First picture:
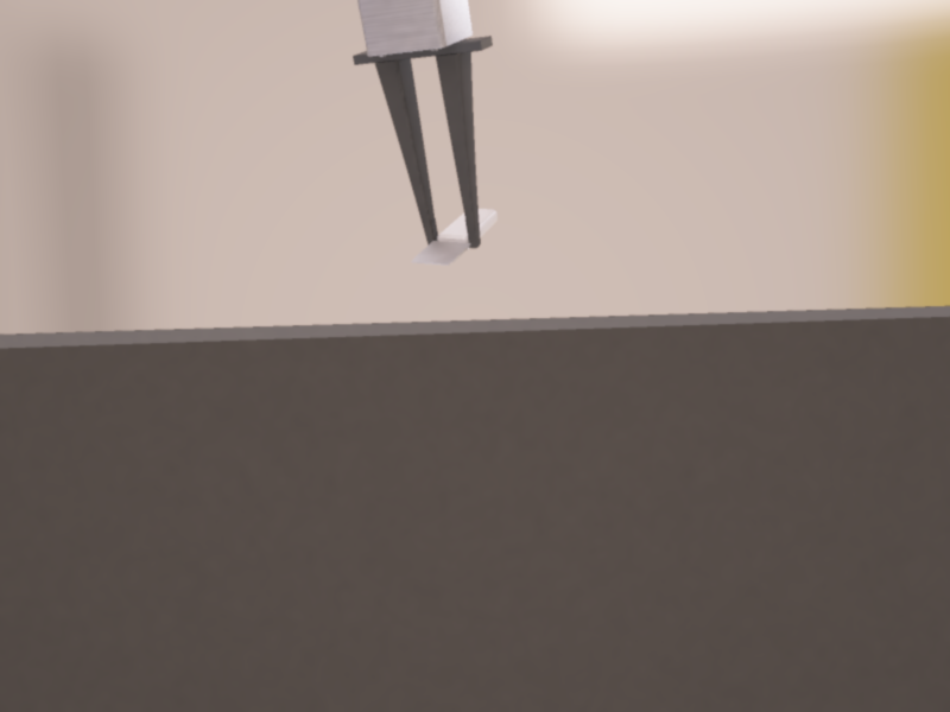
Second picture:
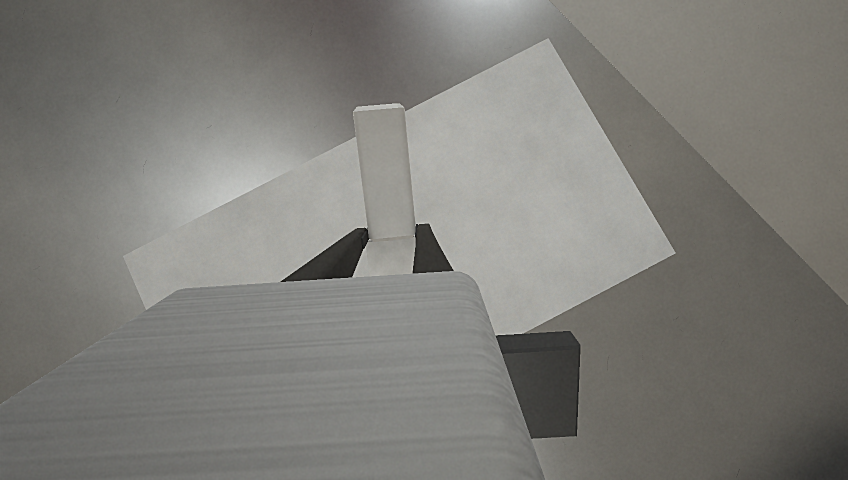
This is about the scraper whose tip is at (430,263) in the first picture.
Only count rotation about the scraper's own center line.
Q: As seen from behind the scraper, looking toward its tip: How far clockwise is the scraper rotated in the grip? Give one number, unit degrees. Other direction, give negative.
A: -6
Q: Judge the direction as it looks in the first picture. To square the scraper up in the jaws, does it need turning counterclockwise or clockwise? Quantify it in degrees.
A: Counterclockwise, 6°
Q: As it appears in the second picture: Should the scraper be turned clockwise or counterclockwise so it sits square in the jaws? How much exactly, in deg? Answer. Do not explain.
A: Clockwise, 6°
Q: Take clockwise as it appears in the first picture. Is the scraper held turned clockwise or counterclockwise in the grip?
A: Clockwise
